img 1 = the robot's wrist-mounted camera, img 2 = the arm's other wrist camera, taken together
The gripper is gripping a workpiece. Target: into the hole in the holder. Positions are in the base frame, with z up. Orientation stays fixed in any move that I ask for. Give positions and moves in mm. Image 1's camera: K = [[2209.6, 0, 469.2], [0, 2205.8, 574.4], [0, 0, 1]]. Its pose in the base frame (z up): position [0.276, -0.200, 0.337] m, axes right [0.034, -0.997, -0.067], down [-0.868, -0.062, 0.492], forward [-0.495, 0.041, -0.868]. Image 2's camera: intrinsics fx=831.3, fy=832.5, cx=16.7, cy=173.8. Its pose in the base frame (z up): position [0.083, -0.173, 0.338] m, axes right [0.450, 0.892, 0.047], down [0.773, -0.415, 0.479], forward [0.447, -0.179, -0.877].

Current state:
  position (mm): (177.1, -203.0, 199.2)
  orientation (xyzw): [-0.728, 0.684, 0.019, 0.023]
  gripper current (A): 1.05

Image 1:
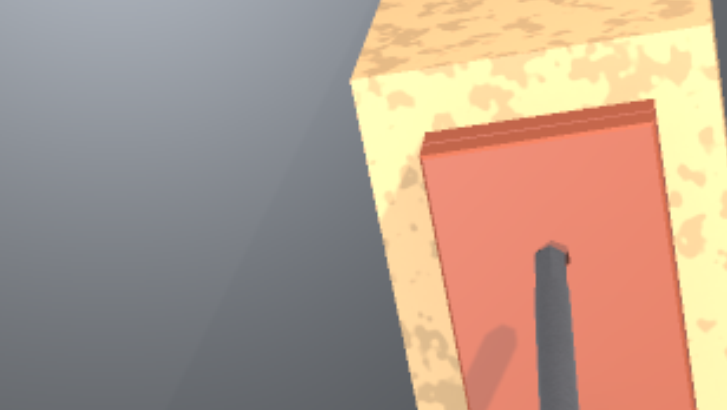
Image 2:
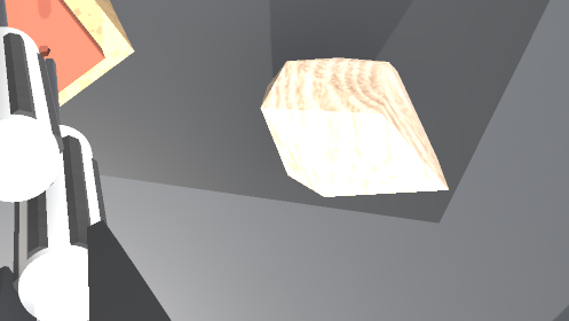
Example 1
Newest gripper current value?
1.05 A
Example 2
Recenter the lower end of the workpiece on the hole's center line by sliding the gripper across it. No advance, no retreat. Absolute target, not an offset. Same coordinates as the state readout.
(175.0, -203.4, 199.2)
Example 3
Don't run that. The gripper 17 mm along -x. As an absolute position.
(160.1, -203.0, 199.2)
